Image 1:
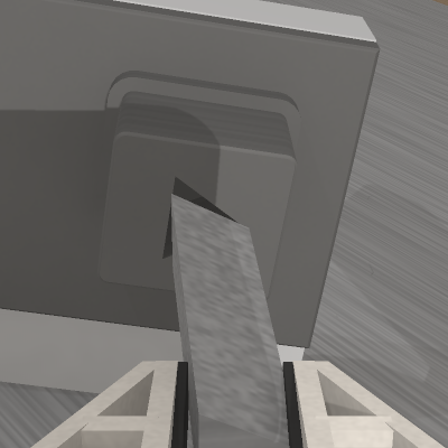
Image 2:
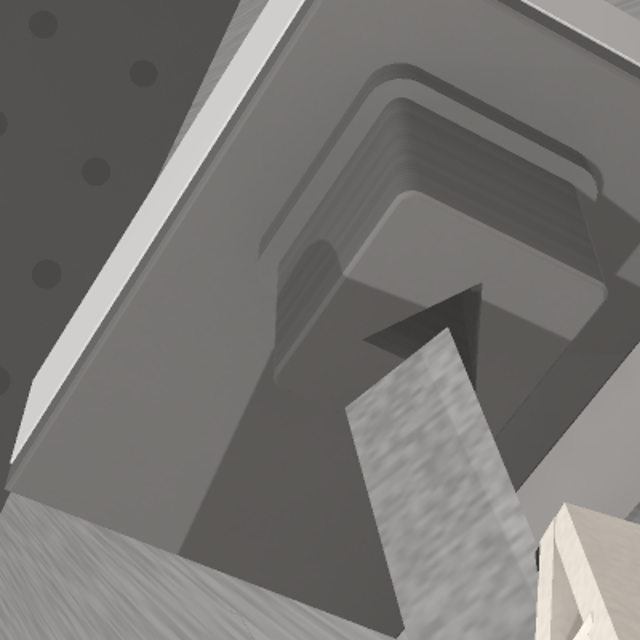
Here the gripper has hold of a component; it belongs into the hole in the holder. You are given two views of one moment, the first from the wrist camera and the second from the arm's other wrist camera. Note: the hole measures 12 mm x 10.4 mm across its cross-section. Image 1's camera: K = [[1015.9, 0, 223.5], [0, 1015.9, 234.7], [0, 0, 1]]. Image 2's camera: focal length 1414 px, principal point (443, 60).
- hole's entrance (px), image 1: (195, 222)
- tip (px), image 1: (197, 230)
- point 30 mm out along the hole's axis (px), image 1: (194, 343)
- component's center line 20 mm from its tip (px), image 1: (214, 333)
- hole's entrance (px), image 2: (440, 338)
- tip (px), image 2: (419, 388)
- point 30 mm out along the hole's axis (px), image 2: (473, 605)
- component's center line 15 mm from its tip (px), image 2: (463, 514)
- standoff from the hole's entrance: 8 mm
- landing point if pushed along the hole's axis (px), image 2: (413, 326)
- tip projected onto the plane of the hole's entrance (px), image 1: (197, 202)
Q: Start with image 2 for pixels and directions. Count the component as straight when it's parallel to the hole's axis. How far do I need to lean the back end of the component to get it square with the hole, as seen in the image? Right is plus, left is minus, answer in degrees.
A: -9°
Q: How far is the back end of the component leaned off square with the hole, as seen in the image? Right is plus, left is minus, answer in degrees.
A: 9°
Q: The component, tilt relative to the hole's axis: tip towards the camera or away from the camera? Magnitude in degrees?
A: 1° away
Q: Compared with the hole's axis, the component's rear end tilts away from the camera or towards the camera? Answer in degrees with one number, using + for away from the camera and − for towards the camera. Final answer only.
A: -1
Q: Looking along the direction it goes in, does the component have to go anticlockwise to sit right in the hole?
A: No
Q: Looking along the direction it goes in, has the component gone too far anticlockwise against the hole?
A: Yes
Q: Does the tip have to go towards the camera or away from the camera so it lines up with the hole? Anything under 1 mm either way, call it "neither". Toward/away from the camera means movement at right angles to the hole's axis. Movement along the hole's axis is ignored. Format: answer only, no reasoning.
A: away
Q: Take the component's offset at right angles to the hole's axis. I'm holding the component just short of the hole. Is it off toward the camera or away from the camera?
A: It's off toward the camera.
